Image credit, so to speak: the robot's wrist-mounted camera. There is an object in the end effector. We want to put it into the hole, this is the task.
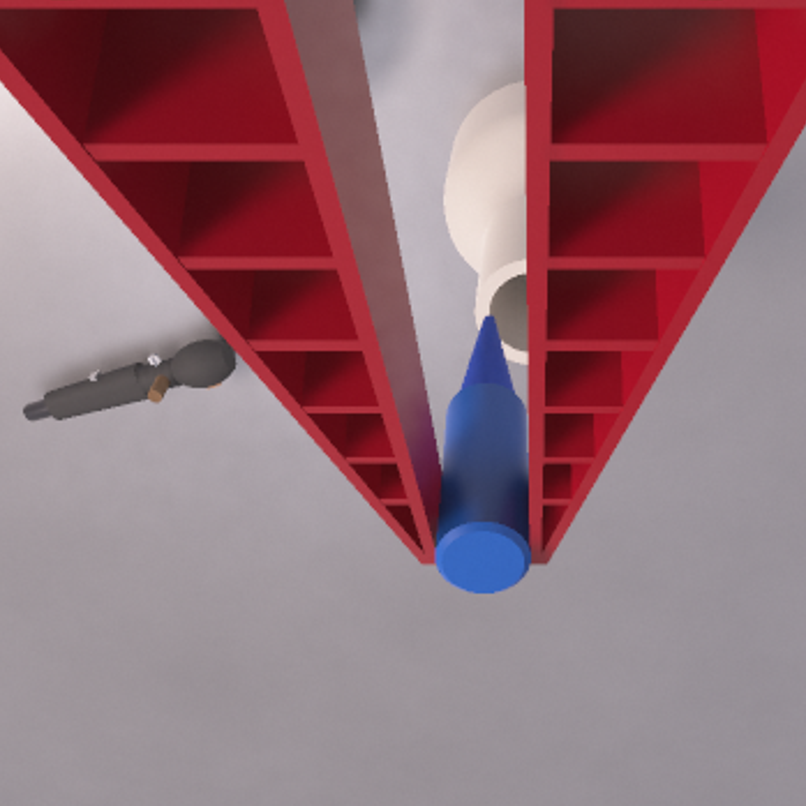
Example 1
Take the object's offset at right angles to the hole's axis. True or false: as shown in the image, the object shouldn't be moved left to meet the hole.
True
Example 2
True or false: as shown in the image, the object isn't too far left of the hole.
False
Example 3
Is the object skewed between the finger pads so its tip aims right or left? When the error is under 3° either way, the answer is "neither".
neither
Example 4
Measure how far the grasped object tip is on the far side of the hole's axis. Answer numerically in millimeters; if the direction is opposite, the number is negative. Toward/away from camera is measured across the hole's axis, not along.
-4
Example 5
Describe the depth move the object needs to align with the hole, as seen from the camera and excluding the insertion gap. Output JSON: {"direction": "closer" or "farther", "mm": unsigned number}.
{"direction": "farther", "mm": 4}
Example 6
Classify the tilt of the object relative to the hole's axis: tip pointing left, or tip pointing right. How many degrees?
left, 2°
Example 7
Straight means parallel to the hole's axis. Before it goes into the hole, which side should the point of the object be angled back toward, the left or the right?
It should be angled back toward the right.
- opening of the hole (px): (533, 313)
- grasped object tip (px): (489, 320)
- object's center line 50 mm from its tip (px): (485, 465)
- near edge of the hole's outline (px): (536, 273)
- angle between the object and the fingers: 60°
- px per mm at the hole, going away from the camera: 4.2
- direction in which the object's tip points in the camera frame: [-0.02, -0.63, 0.78]
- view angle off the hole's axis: 28°
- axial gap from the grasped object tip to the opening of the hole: 11 mm
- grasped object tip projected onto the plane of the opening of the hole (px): (491, 295)
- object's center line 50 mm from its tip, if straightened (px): (474, 463)
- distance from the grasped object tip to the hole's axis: 10 mm
